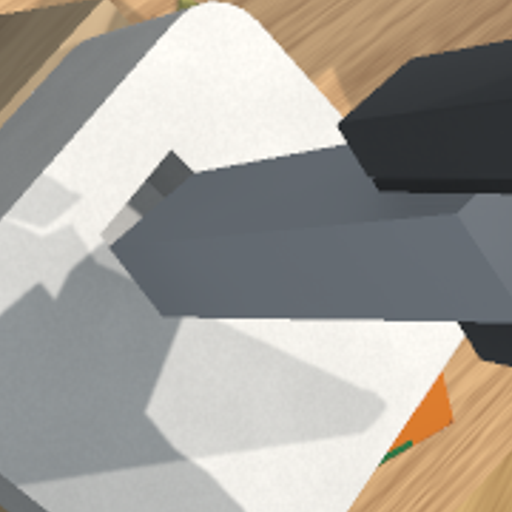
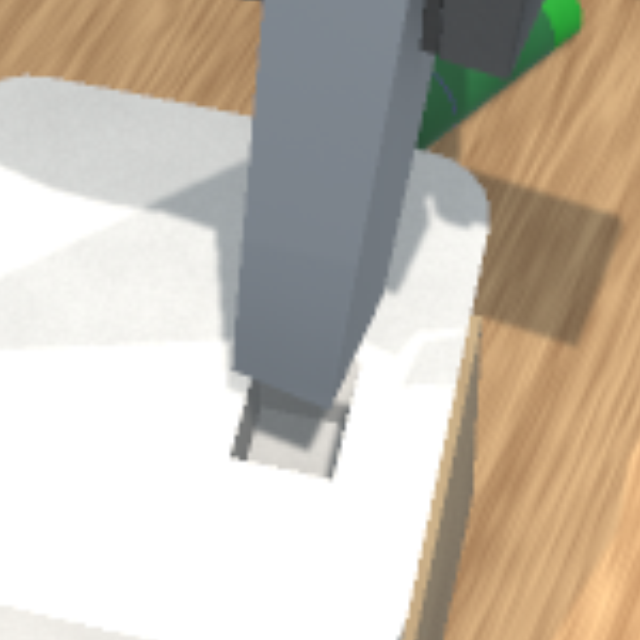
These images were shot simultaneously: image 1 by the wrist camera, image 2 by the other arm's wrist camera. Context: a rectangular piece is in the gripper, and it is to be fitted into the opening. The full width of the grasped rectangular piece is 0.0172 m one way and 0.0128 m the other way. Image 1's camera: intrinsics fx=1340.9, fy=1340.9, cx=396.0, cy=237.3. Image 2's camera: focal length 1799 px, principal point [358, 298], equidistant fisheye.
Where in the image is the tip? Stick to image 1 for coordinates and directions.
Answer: [179, 244]
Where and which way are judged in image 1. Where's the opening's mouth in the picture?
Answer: [165, 221]
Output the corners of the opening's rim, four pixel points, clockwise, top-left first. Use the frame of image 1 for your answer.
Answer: [171, 149], [228, 207], [160, 293], [99, 235]
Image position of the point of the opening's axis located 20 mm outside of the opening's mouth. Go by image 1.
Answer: [229, 219]
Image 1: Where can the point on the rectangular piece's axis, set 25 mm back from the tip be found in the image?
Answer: [262, 236]
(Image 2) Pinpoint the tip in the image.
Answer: [308, 333]
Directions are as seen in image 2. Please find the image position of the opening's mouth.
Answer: [296, 408]
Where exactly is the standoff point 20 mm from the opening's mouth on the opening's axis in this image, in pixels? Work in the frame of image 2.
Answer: [301, 325]
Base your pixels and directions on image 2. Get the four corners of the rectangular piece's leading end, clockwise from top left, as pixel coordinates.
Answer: [287, 259], [382, 297], [330, 410], [231, 370]
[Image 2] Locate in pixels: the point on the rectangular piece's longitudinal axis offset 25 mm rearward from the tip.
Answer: [325, 221]
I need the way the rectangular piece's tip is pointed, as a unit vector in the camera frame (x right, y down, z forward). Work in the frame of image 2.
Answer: [-0.10, 0.51, 0.86]
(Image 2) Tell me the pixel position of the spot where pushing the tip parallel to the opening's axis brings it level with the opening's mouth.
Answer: [305, 377]
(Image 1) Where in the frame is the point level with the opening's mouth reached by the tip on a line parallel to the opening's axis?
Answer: [146, 243]
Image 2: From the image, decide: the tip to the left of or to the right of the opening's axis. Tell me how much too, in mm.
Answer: 0.9 mm right
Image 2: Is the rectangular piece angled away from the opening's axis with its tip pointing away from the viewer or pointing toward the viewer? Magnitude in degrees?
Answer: 1° away
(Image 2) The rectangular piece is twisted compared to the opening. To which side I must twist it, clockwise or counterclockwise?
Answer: Counterclockwise
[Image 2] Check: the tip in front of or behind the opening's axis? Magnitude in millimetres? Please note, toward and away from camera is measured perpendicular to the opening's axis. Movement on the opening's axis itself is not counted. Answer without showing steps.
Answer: 4.6 mm behind
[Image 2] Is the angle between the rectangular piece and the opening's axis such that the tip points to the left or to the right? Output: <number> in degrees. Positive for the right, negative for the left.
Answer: -3
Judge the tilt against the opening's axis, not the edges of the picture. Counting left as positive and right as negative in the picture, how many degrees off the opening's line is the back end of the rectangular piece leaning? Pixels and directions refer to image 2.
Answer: -3°
